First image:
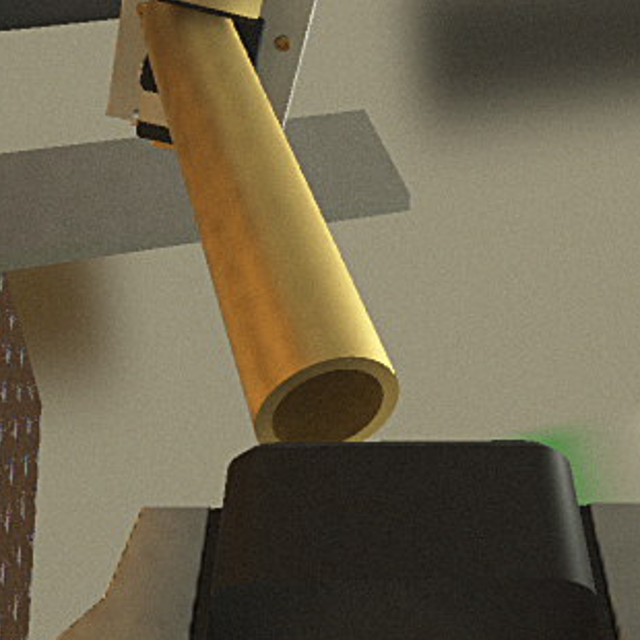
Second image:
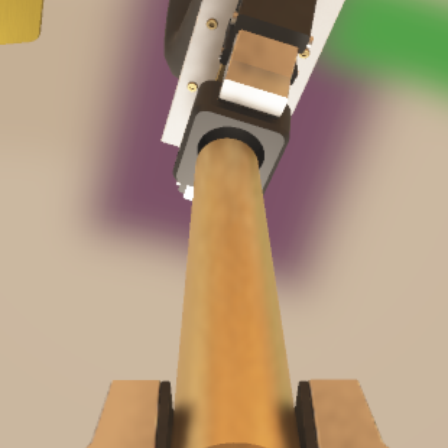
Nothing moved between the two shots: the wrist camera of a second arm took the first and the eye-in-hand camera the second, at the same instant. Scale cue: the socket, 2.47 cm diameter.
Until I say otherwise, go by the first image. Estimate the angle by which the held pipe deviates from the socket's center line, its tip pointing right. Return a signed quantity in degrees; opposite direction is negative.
19

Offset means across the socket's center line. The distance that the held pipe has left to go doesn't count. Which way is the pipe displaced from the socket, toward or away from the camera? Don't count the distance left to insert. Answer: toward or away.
toward

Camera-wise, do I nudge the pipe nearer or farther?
farther

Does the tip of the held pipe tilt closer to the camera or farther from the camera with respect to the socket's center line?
Closer

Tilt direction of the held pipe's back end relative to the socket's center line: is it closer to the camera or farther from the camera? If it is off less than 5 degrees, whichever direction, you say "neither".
neither
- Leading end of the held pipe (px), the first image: (328, 410)
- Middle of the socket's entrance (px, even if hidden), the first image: (373, 514)
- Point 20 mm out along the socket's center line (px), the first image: (372, 385)
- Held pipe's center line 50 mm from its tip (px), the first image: (249, 198)
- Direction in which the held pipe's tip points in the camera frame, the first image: [0.33, 0.57, -0.76]
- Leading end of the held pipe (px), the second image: (226, 167)
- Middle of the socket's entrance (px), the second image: (230, 153)
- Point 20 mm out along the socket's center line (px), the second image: (223, 191)
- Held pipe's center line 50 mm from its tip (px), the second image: (229, 245)
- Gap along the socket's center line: 14.8 mm
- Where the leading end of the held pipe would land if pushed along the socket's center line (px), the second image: (231, 140)
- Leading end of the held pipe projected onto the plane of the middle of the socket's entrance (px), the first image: (324, 509)
